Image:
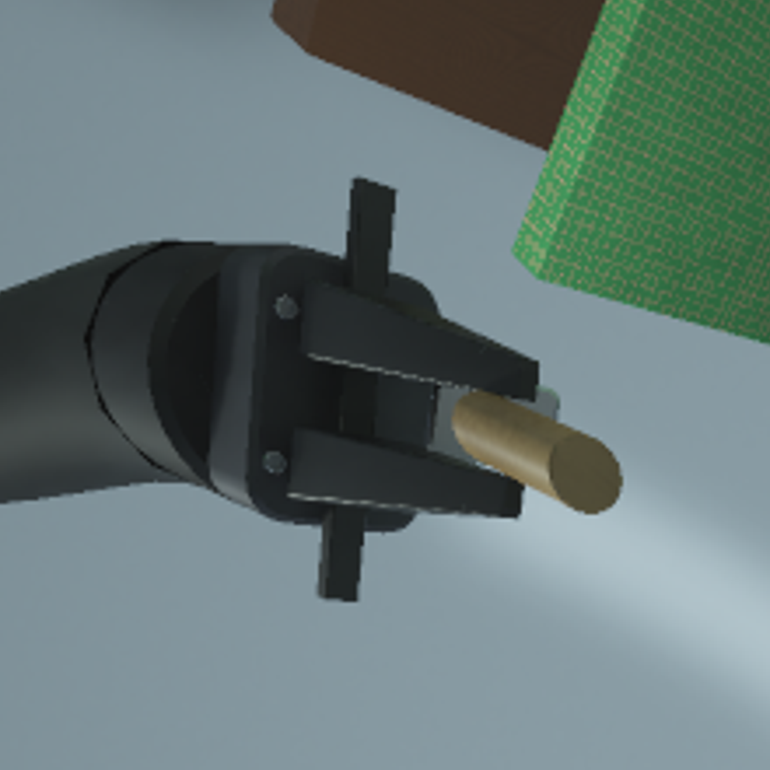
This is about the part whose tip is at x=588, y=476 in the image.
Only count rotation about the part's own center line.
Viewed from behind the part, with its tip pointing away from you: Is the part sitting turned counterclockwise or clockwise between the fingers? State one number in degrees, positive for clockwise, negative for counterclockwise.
-26

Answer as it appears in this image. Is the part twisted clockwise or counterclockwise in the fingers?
Clockwise

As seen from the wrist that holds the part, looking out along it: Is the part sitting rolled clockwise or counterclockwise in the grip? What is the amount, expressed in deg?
26° counterclockwise

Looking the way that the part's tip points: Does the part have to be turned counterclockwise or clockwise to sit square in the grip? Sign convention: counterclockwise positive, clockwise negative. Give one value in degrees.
-26
